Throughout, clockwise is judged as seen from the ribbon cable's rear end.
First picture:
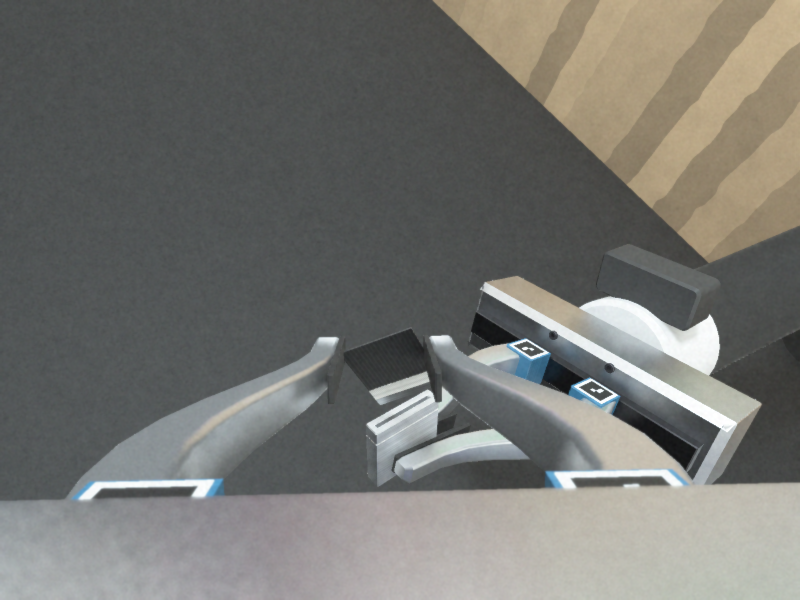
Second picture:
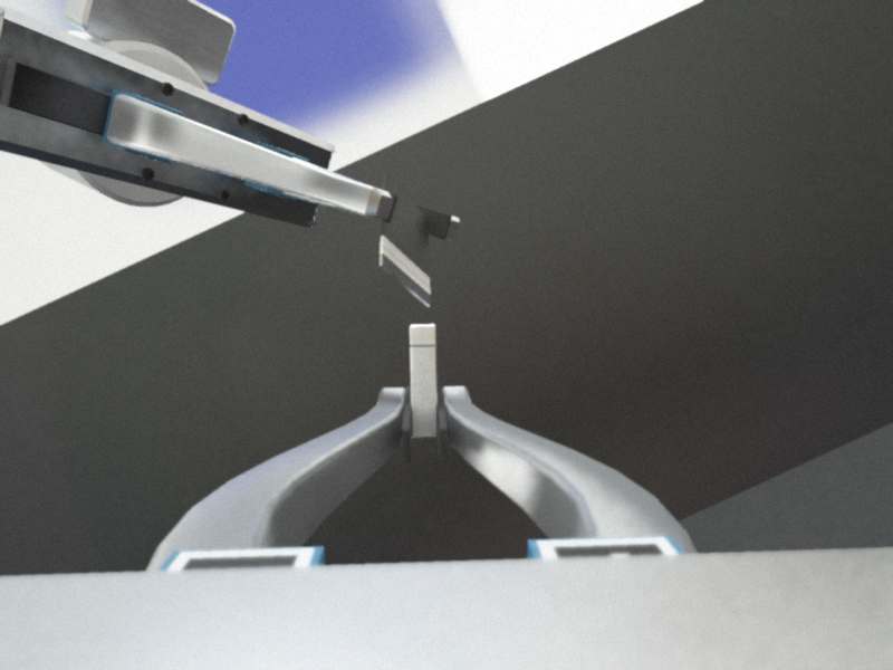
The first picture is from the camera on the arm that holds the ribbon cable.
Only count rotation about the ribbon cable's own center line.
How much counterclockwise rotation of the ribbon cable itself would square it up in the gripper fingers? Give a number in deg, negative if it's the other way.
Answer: -7
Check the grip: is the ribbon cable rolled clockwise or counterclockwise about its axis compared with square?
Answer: Counterclockwise
